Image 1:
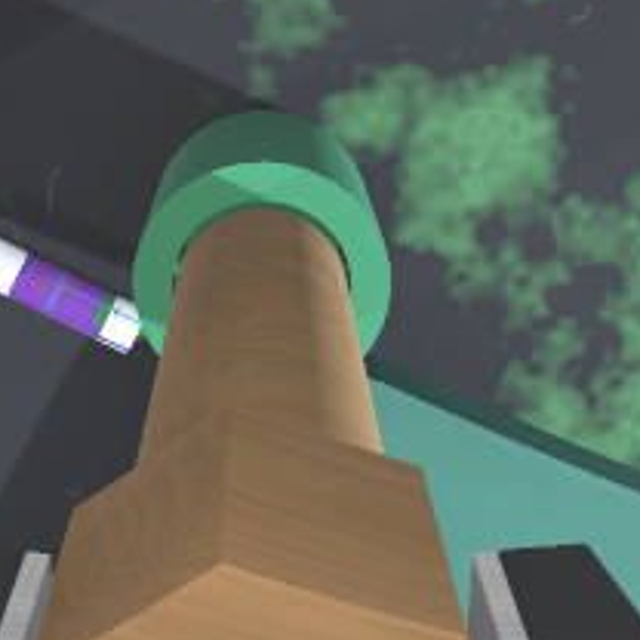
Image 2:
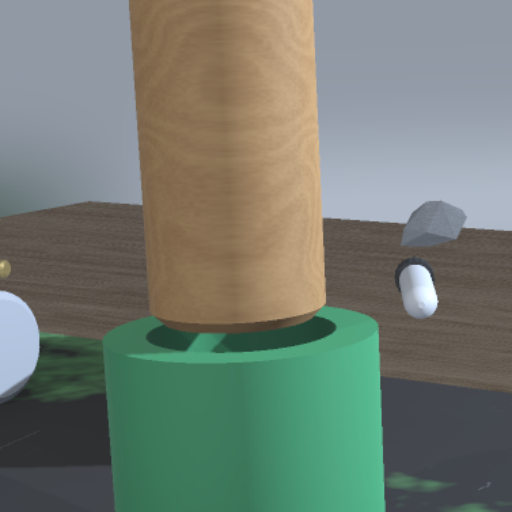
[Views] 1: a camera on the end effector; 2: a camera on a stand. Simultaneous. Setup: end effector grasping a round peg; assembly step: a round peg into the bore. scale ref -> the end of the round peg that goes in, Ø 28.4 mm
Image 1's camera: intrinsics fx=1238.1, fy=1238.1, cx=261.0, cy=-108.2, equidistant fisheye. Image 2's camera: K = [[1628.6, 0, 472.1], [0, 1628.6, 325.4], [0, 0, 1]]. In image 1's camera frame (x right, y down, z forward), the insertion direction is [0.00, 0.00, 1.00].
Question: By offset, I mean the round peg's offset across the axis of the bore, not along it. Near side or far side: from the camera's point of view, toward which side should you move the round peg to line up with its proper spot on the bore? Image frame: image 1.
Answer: Far side
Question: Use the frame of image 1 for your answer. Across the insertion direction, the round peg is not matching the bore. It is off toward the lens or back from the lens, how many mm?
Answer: Toward the lens, 1 mm.
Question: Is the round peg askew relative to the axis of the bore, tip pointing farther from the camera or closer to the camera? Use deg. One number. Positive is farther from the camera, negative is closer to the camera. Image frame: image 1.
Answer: 0
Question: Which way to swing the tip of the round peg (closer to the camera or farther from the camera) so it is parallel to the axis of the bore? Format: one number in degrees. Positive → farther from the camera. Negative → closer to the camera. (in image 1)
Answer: 0
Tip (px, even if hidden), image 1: [261, 286]
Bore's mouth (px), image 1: [261, 286]
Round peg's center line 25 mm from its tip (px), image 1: [261, 337]
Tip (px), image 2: [239, 317]
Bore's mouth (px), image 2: [241, 331]
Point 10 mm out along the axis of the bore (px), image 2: [238, 270]
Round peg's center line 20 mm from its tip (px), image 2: [232, 195]
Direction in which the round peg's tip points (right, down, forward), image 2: [0.02, 0.98, 0.21]
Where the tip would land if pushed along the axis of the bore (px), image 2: [239, 330]
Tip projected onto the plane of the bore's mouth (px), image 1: [261, 282]
